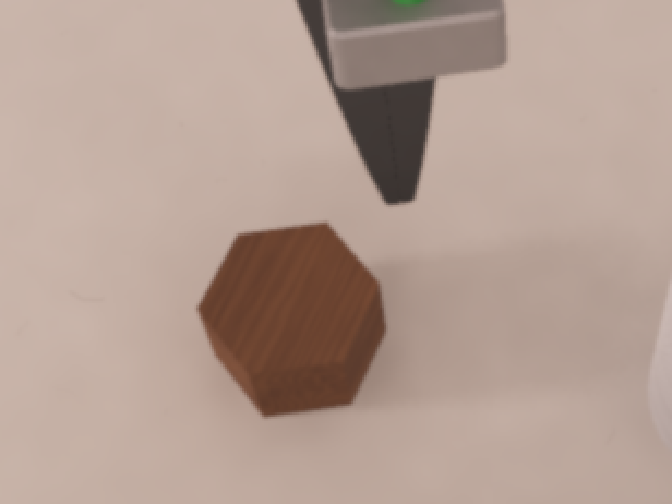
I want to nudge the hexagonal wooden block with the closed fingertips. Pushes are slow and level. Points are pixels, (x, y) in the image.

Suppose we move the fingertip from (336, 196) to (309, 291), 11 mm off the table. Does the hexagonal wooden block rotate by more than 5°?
No
